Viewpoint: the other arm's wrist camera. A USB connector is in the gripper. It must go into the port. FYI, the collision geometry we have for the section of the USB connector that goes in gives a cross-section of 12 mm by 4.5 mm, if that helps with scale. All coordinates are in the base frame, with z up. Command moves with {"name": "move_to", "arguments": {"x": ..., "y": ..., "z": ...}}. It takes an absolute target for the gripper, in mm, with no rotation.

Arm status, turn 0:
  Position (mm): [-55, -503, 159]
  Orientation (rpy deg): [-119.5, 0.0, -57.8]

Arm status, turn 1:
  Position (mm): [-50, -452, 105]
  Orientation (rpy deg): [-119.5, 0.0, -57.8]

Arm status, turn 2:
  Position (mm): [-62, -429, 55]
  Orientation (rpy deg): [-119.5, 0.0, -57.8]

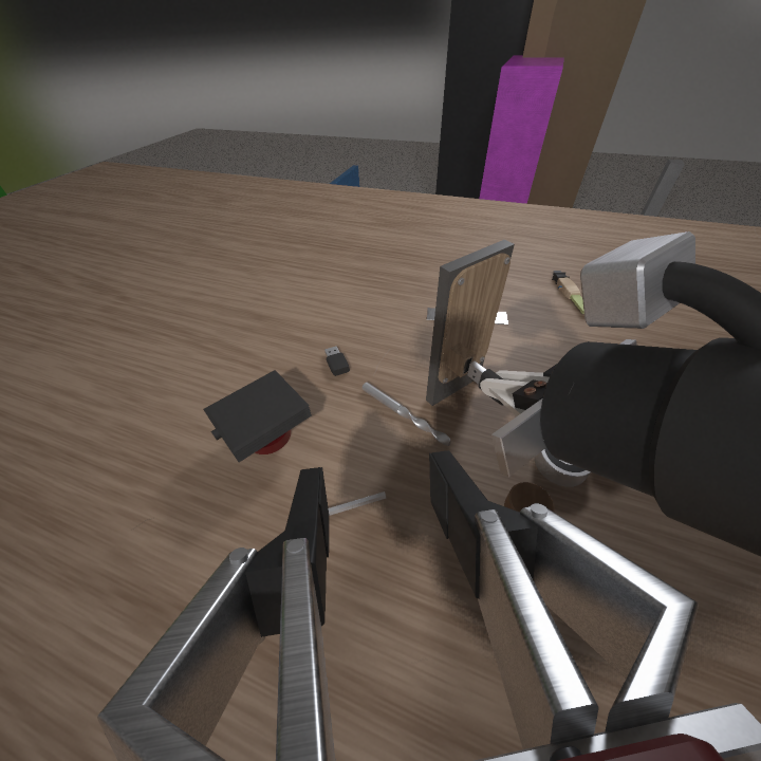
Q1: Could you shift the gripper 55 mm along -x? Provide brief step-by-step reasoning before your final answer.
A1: Now at [-62, -429, 55]
Move by [-55, 0, 0]
x: -62 - 55 = -117
y: -429 + 0 = -429
z: 55 + 0 = 55
So: {"name": "move_to", "arguments": {"x": -117, "y": -429, "z": 55}}

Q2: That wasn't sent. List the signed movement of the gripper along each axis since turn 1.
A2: [-12, 23, -50]

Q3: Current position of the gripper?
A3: [-62, -429, 55]
